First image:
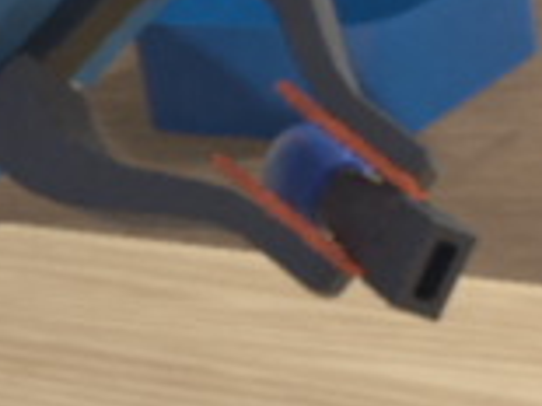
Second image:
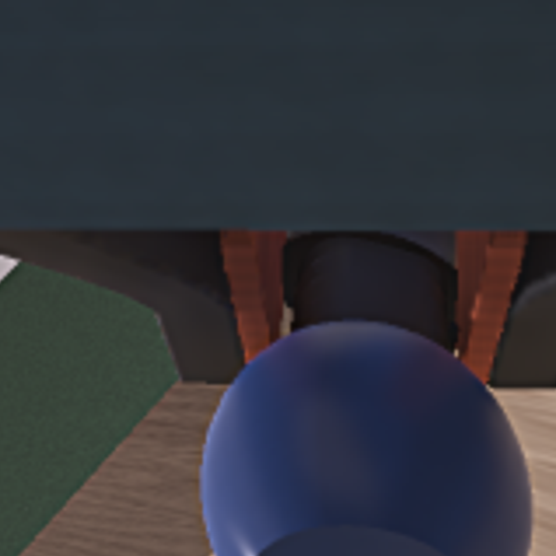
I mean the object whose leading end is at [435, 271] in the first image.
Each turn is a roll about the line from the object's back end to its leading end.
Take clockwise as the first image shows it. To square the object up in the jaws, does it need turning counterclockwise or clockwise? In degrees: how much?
clockwise, 15.7°

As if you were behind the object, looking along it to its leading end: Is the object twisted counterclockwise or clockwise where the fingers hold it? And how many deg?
clockwise, 15.7°

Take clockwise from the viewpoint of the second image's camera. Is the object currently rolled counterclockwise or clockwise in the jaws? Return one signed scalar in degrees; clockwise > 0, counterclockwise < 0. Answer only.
+15.7

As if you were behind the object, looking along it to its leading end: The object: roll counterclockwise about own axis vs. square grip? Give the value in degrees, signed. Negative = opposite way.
-15.7
